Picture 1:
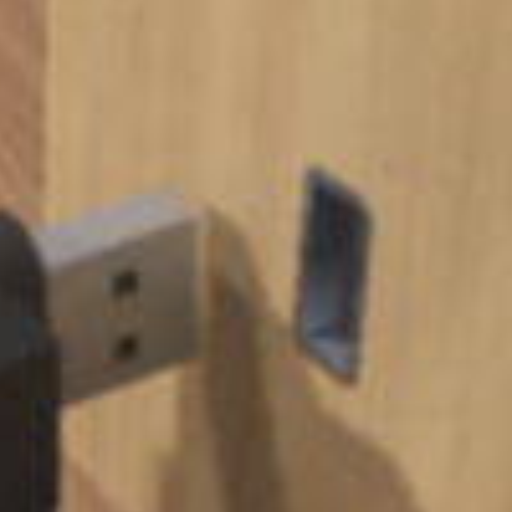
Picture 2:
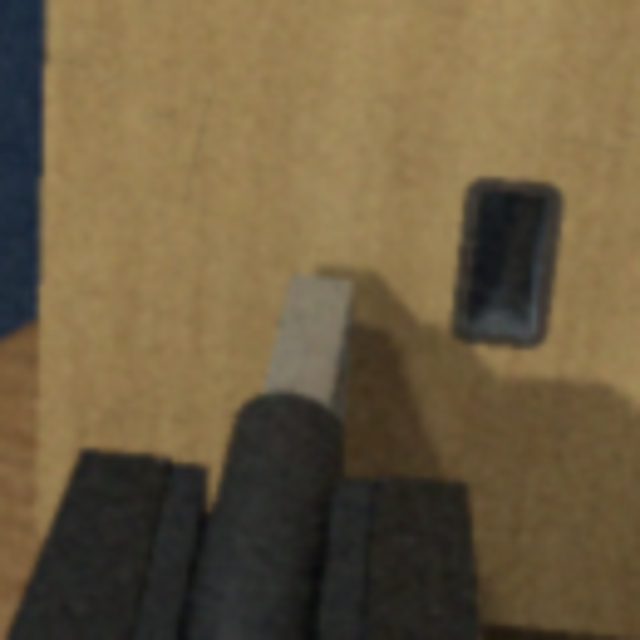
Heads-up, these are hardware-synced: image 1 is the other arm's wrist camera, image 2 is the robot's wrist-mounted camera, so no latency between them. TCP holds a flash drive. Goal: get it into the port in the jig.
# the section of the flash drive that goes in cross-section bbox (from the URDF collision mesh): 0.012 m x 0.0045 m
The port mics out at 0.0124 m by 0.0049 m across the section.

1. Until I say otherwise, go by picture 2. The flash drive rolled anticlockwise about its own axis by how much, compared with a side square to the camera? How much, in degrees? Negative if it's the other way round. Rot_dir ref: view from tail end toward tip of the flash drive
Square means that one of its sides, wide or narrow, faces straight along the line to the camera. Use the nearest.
+7
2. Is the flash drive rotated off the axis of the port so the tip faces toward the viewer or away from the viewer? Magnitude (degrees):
3° toward
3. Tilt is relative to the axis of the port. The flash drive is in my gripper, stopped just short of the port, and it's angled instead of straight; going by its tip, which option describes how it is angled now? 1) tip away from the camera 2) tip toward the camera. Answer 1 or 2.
2
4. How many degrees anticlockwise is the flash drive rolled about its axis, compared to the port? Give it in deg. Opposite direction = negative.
+1
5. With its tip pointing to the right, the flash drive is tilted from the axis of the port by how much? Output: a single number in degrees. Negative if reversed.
+3
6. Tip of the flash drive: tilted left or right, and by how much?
Right by 3°
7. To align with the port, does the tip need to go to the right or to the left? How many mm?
12.9 mm right
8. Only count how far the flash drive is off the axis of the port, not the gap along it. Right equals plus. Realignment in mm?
12.9 mm
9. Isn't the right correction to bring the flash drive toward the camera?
Yes
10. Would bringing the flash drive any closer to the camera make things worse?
No
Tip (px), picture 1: [182, 272]
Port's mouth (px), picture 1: [331, 277]
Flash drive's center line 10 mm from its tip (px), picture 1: [53, 319]
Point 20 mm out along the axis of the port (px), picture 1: [66, 373]
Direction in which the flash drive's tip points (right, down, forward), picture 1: [0.90, -0.32, 0.30]
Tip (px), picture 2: [318, 340]
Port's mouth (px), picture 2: [506, 264]
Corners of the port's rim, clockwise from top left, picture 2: [480, 188], [550, 195], [532, 337], [464, 331]
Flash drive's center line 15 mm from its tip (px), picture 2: [278, 536]
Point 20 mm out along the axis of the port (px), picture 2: [505, 510]
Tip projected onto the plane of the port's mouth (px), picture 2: [322, 315]
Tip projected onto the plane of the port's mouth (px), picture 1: [209, 262]
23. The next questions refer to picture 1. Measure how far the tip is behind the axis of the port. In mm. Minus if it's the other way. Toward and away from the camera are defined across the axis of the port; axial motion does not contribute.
+13.7
